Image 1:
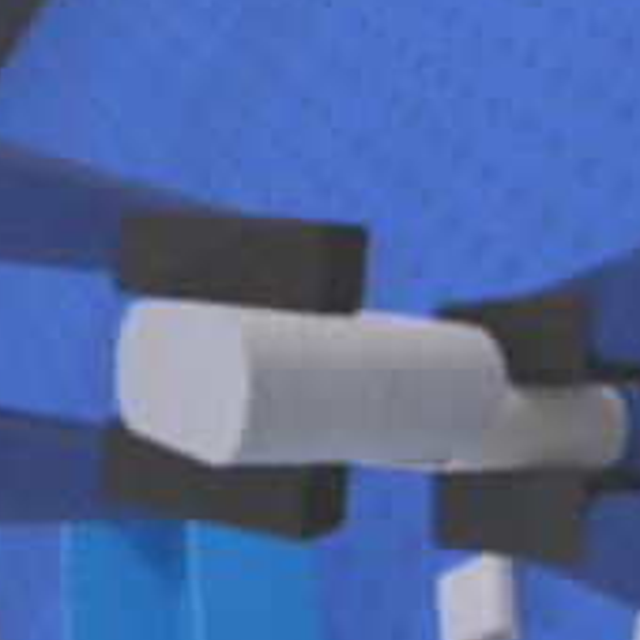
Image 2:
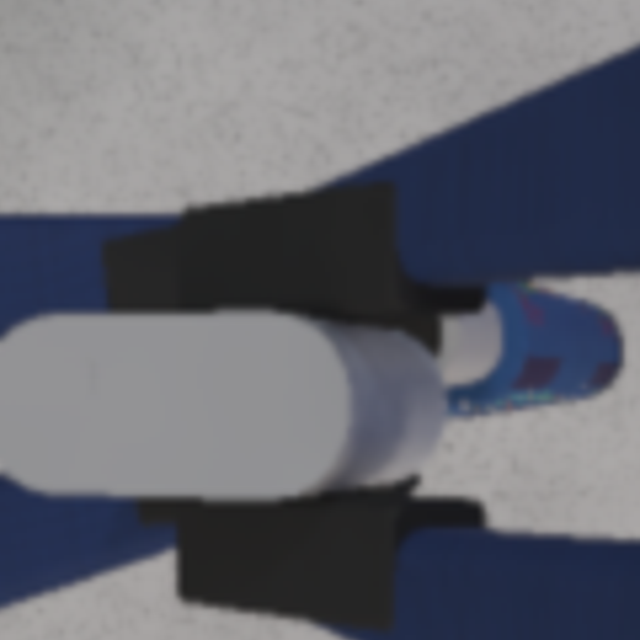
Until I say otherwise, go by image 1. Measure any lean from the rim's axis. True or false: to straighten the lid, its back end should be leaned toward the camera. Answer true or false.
false
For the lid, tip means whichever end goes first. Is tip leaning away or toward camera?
away
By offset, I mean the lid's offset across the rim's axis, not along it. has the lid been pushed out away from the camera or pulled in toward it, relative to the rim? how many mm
pulled in toward the camera, 4.0 mm
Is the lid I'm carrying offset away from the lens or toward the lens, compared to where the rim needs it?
It's offset toward the lens.
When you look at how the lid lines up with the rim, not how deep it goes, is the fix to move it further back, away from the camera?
Yes
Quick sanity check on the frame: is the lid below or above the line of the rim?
Above
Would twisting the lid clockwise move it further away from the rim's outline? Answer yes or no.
Yes
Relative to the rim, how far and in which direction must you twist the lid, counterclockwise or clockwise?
Twist it 9° counterclockwise.
